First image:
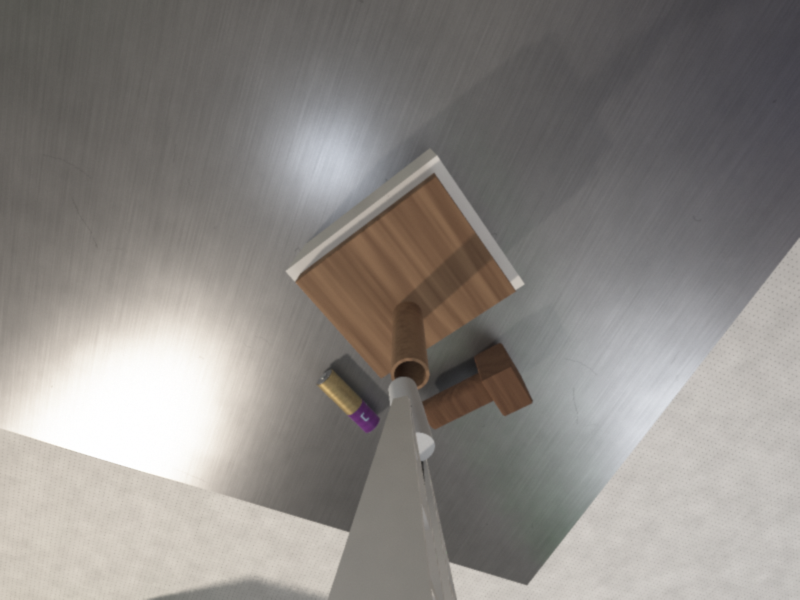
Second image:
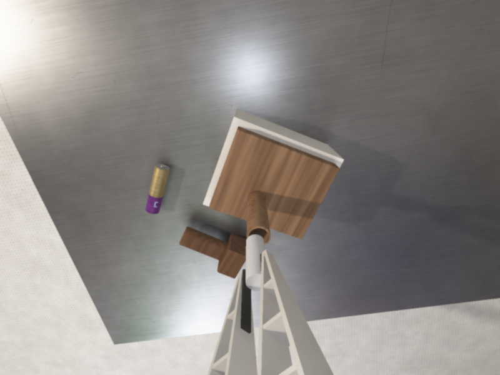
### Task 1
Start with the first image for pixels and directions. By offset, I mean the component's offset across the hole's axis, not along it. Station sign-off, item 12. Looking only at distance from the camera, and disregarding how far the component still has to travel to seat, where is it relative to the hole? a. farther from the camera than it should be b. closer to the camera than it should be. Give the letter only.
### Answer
a

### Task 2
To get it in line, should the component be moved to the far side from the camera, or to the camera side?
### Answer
To the camera side, 0.9 mm.

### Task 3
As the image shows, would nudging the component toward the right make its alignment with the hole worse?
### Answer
No

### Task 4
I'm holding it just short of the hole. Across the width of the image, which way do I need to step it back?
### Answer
To the right.

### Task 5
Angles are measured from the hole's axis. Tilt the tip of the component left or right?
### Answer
Right

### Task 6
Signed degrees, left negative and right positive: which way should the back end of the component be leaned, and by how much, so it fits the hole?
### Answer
-7.0°

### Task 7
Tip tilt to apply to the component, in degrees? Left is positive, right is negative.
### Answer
-7.0°
